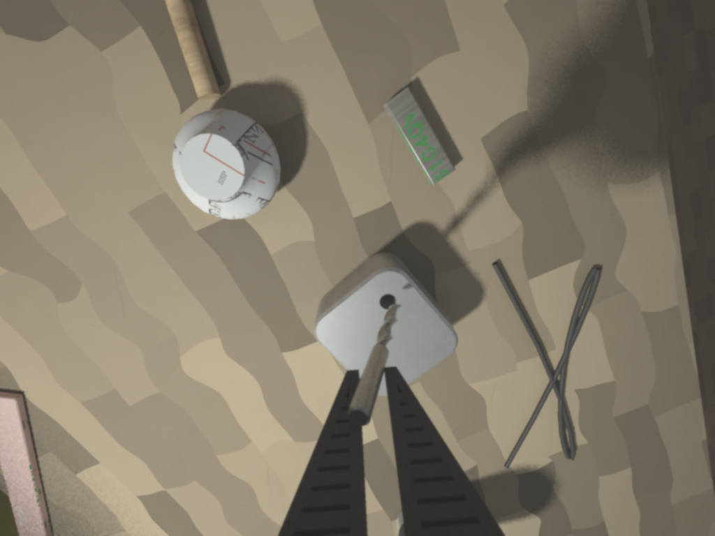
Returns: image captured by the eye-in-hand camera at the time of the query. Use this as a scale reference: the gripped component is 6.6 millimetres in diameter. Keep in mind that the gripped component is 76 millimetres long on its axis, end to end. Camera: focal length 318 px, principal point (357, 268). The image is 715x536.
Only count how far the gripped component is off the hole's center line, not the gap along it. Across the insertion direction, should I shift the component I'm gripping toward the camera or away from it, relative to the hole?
I should shift it away from the camera.

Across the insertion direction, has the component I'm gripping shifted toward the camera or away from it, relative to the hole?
It has shifted toward the camera.

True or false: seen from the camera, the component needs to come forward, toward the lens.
False

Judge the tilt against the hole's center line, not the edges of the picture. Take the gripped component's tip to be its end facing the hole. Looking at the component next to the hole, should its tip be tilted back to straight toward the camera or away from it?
Its tip should be tilted back toward the camera.

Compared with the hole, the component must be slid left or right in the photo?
Left

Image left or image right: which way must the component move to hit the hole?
Image left

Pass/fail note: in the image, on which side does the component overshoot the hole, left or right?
Right

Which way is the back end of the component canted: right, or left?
It's canted left.

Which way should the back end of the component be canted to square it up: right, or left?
It should be canted right.

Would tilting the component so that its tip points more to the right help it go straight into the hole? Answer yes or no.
no
